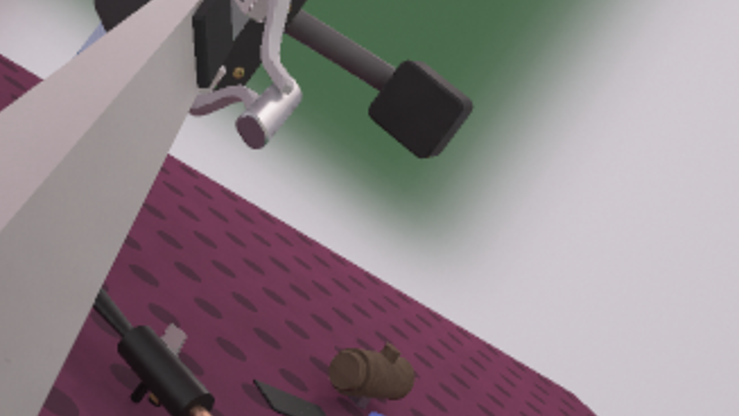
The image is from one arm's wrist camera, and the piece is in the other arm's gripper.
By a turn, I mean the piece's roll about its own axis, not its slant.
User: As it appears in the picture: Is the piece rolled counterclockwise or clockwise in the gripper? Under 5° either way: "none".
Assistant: clockwise

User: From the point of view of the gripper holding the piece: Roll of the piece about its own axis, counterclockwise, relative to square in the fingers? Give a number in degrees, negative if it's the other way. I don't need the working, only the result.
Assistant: 21

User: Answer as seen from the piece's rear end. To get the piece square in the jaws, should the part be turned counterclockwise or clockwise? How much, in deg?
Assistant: clockwise, 21°
